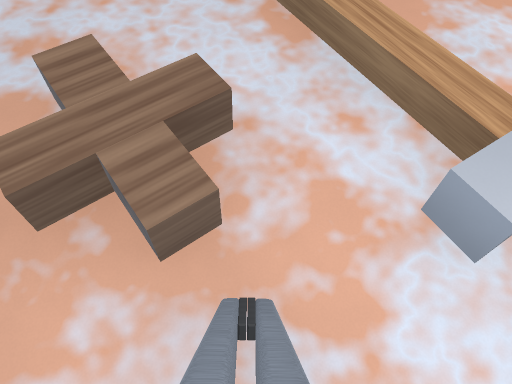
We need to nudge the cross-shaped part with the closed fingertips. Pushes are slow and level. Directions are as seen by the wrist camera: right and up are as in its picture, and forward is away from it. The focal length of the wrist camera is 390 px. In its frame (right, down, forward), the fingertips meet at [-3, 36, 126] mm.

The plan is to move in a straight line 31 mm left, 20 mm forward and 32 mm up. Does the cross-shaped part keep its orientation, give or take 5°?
Yes

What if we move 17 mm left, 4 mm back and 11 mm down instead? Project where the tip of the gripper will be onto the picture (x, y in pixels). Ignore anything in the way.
[193, 341]
